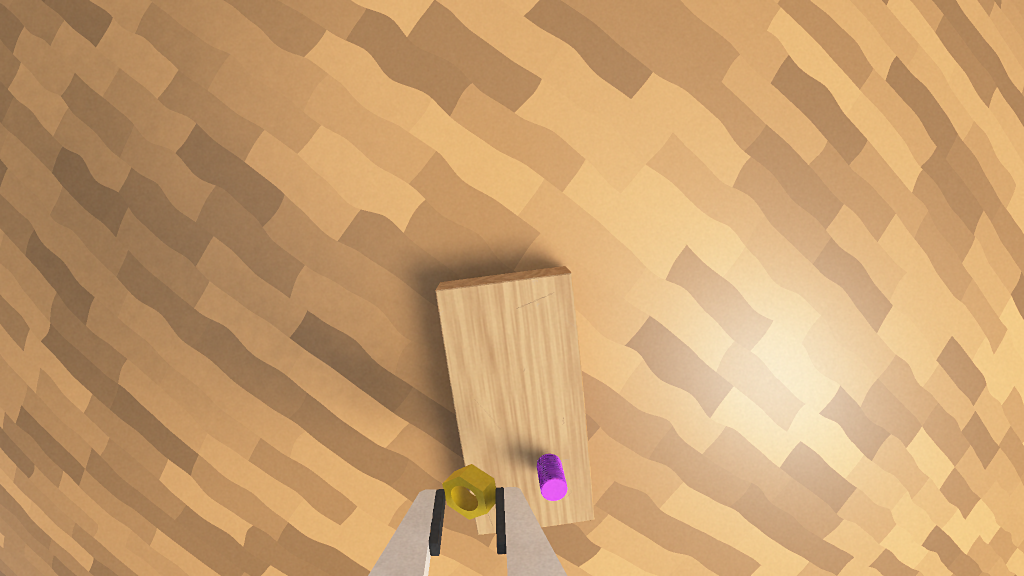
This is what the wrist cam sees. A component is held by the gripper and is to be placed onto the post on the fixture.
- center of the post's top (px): (554, 490)
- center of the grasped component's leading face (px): (476, 485)
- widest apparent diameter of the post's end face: 27 px
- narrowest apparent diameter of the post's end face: 22 px
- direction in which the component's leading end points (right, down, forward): [0.44, -0.27, 0.86]
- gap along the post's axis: 0.0033 m
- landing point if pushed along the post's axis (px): (477, 479)
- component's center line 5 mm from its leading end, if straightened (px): (476, 494)
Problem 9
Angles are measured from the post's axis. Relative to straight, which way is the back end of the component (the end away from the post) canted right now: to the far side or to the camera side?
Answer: Far side
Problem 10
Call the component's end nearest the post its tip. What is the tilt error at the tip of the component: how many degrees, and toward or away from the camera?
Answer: 6° toward the camera
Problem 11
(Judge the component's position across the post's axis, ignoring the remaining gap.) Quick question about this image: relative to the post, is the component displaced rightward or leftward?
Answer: It's displaced leftward.
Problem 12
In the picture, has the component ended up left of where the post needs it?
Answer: Yes
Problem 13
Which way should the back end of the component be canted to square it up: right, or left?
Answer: It should be canted right.
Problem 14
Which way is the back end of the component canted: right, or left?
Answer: It's canted left.
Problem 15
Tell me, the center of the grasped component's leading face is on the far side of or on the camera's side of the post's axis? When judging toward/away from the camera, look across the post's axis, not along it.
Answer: camera's side
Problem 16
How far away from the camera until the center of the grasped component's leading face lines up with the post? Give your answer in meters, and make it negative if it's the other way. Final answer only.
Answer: 0.0057
